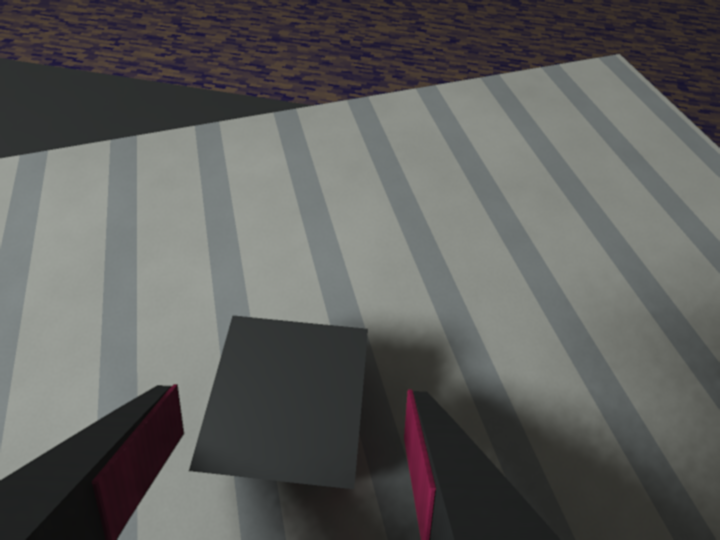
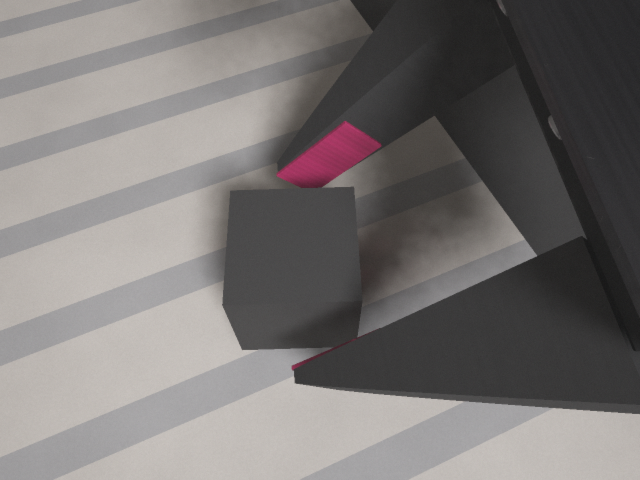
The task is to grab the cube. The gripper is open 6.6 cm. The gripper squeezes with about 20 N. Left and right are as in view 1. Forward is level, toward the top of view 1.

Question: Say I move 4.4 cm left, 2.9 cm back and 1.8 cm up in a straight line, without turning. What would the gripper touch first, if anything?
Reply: The cube
